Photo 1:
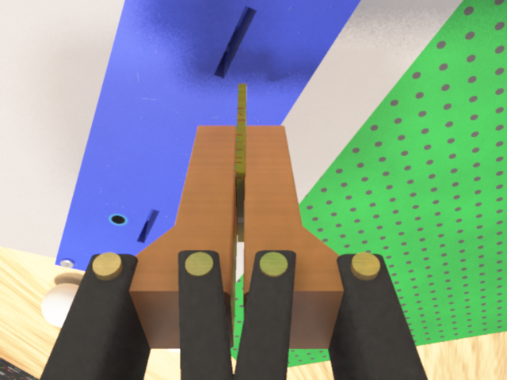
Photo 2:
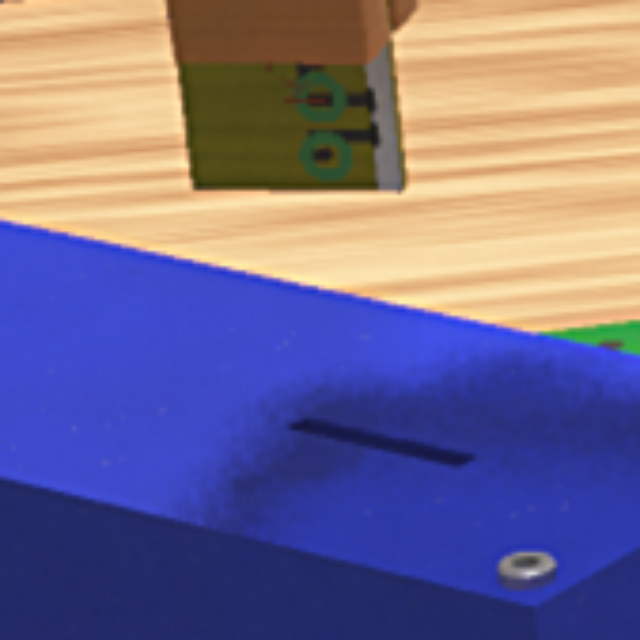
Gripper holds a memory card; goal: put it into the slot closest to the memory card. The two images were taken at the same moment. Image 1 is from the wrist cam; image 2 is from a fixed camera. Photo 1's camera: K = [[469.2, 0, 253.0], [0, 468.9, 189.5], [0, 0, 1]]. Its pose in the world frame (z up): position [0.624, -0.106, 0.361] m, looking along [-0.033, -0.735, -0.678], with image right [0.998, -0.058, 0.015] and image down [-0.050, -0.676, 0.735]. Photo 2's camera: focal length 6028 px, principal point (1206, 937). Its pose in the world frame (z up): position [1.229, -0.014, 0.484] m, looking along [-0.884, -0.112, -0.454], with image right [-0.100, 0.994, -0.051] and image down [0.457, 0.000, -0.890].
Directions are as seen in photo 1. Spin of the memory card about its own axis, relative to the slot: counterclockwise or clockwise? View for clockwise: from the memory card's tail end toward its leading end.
Counterclockwise
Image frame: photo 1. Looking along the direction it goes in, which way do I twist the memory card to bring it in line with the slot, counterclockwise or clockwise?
Twist it 25° clockwise.
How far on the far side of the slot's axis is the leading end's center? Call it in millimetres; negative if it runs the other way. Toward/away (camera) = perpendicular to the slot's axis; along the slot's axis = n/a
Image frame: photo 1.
+4.8
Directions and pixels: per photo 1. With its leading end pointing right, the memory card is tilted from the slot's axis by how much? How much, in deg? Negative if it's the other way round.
+1
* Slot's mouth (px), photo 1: (234, 44)
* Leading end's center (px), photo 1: (243, 120)
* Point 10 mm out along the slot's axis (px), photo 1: (233, 62)
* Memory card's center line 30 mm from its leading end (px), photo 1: (241, 203)
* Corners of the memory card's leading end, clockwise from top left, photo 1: (238, 82), (246, 82), (247, 153), (240, 153)
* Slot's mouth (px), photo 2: (381, 441)
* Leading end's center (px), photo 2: (299, 189)
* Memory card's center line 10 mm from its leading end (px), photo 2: (289, 101)
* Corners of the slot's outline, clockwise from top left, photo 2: (285, 427), (306, 416), (478, 455), (457, 466)
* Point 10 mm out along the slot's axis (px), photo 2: (371, 357)
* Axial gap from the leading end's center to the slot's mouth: 30.7 mm
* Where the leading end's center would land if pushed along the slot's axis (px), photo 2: (332, 450)
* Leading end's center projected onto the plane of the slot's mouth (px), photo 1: (243, 58)
